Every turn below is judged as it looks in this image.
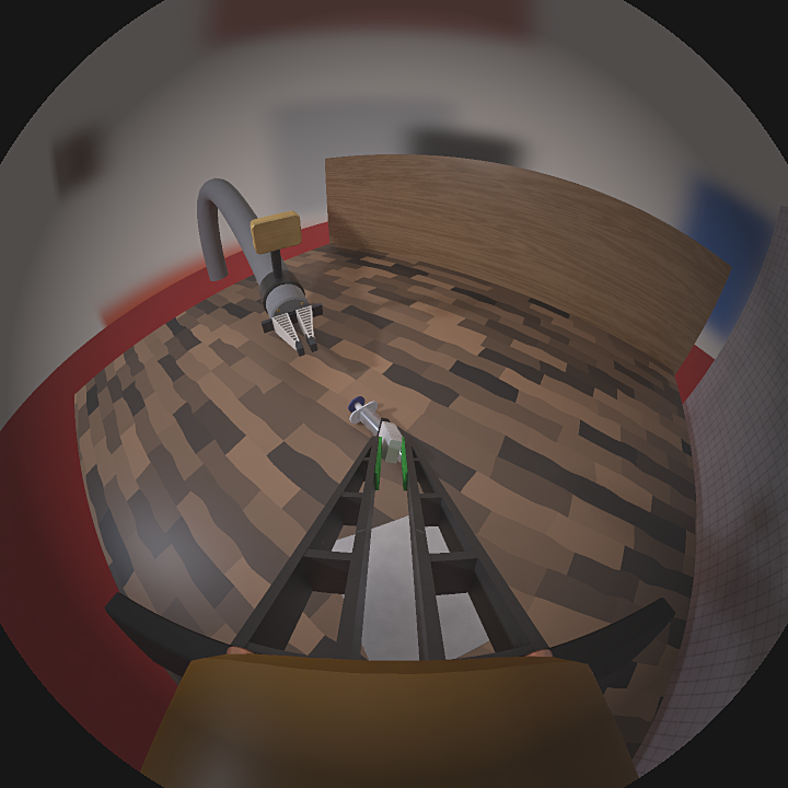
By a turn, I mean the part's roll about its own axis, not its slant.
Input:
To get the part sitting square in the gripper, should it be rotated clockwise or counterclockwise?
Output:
counterclockwise
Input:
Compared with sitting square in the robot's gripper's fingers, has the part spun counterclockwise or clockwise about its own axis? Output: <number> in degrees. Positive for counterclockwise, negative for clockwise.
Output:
-13.8
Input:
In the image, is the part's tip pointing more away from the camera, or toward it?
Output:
away
